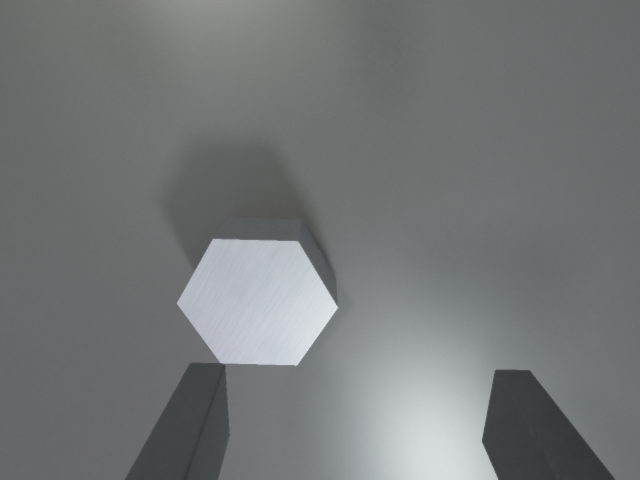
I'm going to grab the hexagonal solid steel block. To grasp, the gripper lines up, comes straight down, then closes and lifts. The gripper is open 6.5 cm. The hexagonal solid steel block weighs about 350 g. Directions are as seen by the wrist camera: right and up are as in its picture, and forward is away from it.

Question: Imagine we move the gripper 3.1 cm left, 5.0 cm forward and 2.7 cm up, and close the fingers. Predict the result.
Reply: It's held firmly, and lifts cleanly.

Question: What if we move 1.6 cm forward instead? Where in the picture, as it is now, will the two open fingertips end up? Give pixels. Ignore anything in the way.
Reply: (239, 380) and (466, 385)

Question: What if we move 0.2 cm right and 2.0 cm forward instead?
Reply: (247, 376) and (468, 381)
